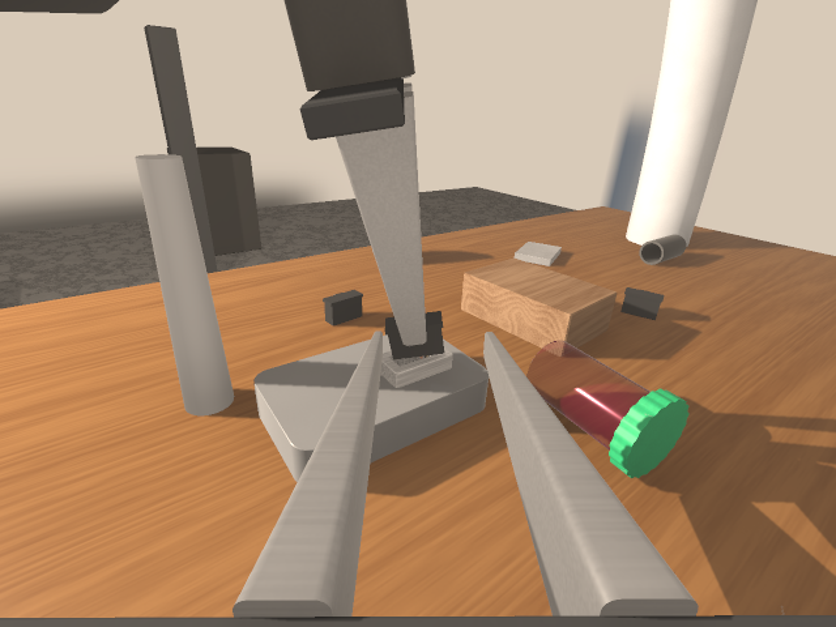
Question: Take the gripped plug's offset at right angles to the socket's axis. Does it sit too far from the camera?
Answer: No.

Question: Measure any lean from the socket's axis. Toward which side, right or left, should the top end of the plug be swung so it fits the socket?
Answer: right

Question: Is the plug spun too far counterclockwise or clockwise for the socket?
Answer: Clockwise

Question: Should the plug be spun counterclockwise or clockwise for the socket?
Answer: Counterclockwise

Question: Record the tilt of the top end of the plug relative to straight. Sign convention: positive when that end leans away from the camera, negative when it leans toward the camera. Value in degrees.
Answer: -8°

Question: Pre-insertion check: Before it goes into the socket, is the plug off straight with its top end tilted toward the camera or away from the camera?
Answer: Its top end is tilted 8° toward the camera.

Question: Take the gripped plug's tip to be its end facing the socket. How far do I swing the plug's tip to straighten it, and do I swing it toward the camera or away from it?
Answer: 8°, toward the camera

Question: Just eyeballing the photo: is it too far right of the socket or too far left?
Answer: It's too far right.

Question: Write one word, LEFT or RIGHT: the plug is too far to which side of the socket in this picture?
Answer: RIGHT

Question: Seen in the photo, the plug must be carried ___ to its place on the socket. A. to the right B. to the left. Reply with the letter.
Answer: B
